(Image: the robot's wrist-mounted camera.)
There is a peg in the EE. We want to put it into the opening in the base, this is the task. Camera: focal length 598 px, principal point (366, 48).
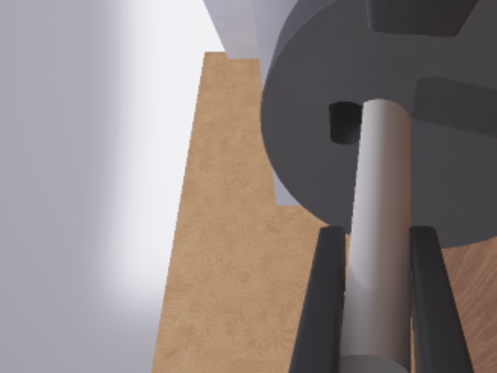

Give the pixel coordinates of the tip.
(380, 122)
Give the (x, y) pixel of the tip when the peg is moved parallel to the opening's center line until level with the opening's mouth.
(380, 91)
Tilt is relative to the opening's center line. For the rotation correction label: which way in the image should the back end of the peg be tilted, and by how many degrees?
Right, 2°
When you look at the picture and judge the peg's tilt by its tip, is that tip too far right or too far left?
The tip is too far right.
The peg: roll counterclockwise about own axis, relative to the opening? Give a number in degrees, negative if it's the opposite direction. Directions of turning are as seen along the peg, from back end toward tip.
-1
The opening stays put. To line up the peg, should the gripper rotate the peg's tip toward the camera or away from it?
Rotate the tip 4° away from the camera.
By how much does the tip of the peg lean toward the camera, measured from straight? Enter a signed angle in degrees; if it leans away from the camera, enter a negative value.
4°
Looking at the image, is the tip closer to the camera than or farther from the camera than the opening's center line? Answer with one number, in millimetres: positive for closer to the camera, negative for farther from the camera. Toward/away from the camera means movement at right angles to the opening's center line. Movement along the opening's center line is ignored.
9
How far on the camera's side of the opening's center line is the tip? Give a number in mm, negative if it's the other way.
9
